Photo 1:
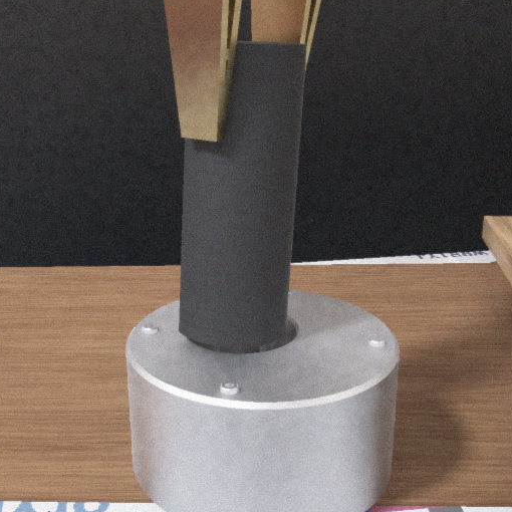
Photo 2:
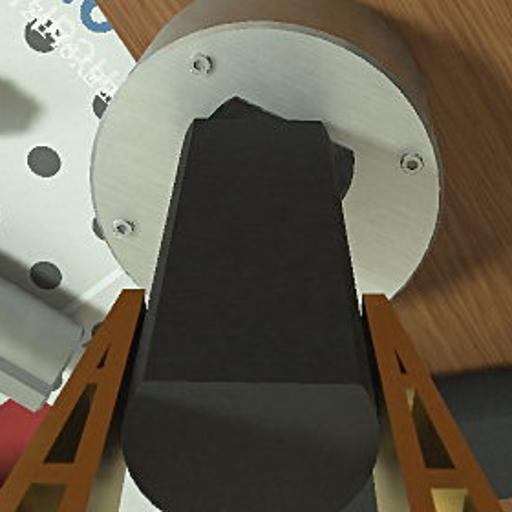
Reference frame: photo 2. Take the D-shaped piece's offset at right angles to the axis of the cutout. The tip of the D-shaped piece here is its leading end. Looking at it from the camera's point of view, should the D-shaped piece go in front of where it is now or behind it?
behind

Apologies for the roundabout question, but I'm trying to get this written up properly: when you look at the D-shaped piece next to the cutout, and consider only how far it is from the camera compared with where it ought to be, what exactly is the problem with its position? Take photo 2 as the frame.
It's too close to the camera

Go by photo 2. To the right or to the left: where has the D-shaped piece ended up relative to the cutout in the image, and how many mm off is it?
To the left, 4.7 mm

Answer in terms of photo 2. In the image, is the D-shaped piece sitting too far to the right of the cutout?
No

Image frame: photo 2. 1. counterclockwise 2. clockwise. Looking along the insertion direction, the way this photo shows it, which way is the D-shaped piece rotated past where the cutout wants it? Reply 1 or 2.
1

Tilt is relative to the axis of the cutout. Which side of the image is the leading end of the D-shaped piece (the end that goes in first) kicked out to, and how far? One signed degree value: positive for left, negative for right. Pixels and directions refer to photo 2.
5°
